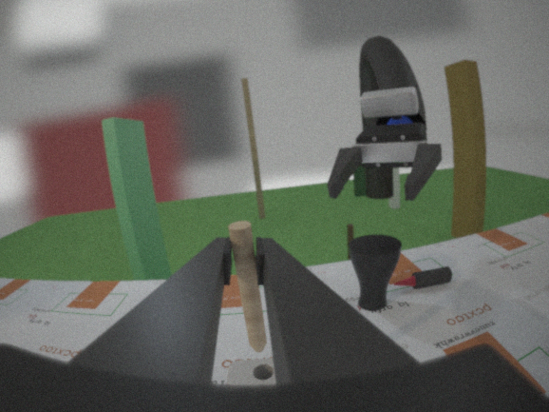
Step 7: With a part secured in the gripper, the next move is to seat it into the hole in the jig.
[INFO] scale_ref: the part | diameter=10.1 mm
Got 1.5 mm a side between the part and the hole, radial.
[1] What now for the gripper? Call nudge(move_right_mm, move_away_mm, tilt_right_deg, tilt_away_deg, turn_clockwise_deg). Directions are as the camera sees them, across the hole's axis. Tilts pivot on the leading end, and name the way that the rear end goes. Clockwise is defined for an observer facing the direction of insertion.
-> nudge(0.3, 1.0, 0, 0, 0)
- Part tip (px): [259, 349]
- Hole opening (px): [263, 371]
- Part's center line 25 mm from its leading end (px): [254, 318]
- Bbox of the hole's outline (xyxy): [253, 364, 273, 379]
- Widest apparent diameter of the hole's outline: 21 px
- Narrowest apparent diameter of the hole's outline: 15 px
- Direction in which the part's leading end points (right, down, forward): [0.13, 0.95, 0.28]
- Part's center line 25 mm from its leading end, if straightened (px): [254, 318]
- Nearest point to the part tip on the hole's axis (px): [259, 348]
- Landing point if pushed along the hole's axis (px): [263, 373]
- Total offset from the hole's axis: 1 mm
